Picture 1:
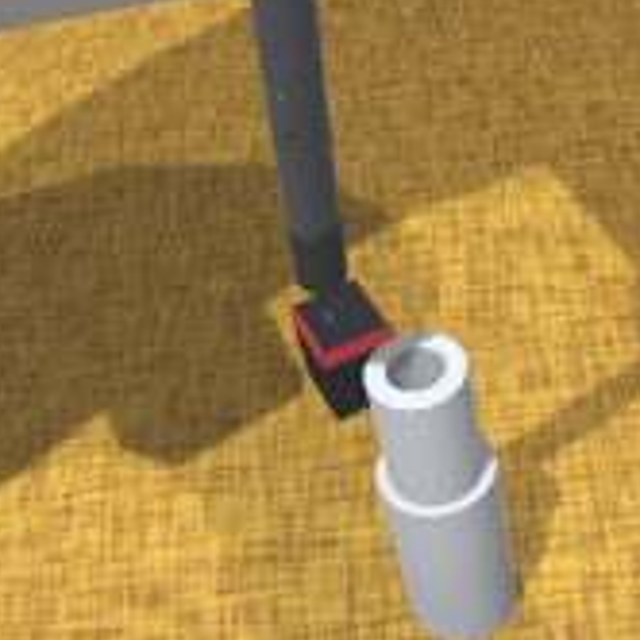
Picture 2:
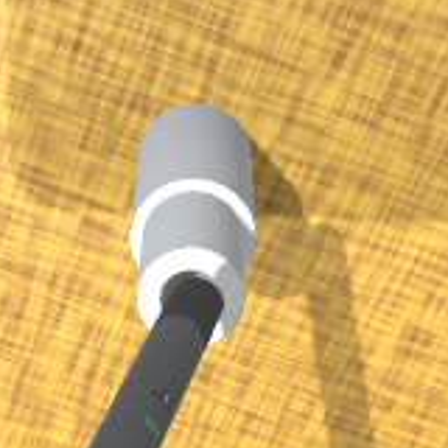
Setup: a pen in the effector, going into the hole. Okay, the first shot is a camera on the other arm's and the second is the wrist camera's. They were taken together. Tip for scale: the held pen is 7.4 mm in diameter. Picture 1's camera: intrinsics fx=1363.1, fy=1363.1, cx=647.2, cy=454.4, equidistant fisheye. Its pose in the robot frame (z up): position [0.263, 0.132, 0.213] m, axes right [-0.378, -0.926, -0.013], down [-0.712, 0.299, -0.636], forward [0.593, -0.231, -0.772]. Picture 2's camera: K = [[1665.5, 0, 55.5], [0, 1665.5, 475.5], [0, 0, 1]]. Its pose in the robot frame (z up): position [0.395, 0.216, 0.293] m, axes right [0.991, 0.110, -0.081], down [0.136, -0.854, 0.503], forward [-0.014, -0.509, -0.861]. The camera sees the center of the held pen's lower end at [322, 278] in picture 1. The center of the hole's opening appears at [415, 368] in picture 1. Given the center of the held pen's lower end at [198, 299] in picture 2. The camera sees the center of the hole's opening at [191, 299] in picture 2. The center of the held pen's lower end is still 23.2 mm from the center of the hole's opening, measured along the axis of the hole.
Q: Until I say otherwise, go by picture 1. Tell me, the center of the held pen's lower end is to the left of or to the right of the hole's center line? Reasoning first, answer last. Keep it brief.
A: Leading end at [322, 278], hole at [415, 368]
Gap along the axis ≈ 23.2 mm
Pushed straight in, it lands at [350, 389]
Its miss has a component of 68.0 px to the left
Scale that way ≈ 6.54 px/mm
Offset = 68.0 / 6.54 = 10.4 mm
Answer: Left
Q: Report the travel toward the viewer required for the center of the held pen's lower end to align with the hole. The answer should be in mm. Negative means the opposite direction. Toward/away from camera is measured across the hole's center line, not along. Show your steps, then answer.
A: Picture 1: leading end at [322, 278], hole at [415, 368]
Picture 2: leading end at [198, 299], hole at [191, 299]
Let g be the gap along the axis, d the offset away from picture 1's camera, and s the offset to the right in picture 1
s ≈ -10.4 mm
In picture 1 it looks 14.9 mm out along the axis: 0.7 g + 0.72 d + 0.03 s = 14.9
In picture 2 it looks 0.9 mm across the axis (right is positive): 0.98 d - 0.22 s = 0.9
Solving: g = 23.2 mm, d = -1.4 mm
Answer: -1.4
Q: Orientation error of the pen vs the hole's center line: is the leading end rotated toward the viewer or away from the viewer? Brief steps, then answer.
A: Leading end at [322, 278]
30 mm back along its center line: [300, 130]
If it were straight, that would be at [281, 104]
The difference has a component of 25.6 px toward the viewer
At about 4.52 px/mm, that's 25.6 / 4.52 = 5.7 mm
Its rear end leans asin(5.7 / 30) = 11° that way, so its leading end points away from the viewer
Answer: Away
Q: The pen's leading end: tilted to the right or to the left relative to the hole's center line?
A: Left
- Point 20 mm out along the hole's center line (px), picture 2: [189, 358]
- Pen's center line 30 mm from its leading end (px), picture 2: [146, 403]
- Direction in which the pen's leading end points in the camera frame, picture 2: [0.28, -0.50, 0.82]
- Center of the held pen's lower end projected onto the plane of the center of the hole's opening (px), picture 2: [199, 234]
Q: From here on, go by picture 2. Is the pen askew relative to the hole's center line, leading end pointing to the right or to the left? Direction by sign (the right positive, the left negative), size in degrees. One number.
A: 11
